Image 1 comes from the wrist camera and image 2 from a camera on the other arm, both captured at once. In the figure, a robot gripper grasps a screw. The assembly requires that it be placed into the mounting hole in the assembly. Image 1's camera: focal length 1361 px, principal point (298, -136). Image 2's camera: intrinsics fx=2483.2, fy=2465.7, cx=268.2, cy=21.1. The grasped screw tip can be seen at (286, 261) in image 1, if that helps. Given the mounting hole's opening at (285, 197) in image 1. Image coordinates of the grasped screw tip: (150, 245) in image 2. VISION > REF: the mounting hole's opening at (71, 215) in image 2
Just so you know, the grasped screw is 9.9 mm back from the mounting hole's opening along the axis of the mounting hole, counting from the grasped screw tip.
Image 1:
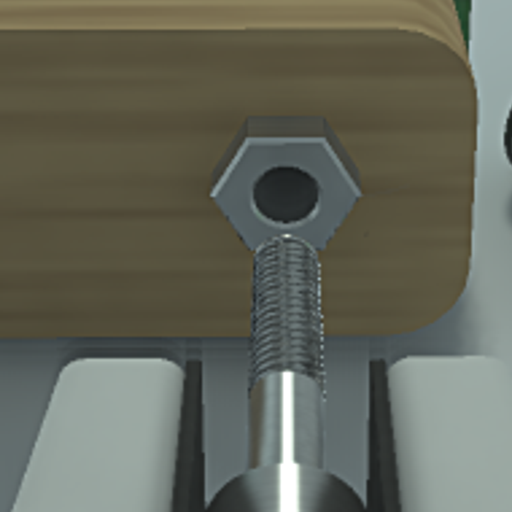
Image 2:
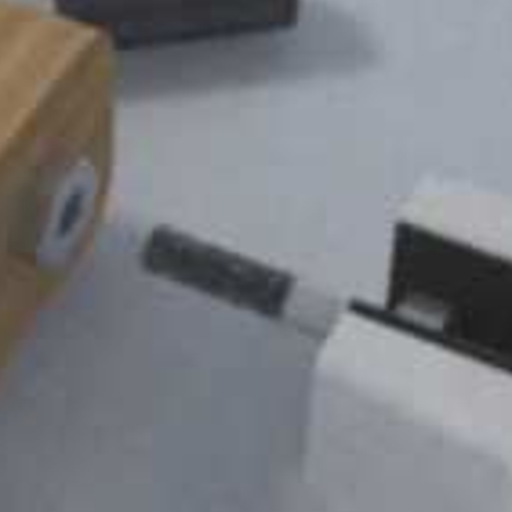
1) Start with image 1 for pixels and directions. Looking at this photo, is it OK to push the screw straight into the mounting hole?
Yes. It's lined up and straight, so guide it straight in.
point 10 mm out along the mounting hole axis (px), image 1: (286, 261)
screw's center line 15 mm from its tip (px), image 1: (286, 378)
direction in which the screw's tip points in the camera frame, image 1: [-0.01, -0.34, 0.94]
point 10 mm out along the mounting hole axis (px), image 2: (150, 245)
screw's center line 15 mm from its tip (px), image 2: (271, 292)
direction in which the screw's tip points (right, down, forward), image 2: [-0.91, -0.32, 0.28]
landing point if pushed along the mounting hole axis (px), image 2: (71, 215)
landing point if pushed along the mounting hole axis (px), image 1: (285, 197)
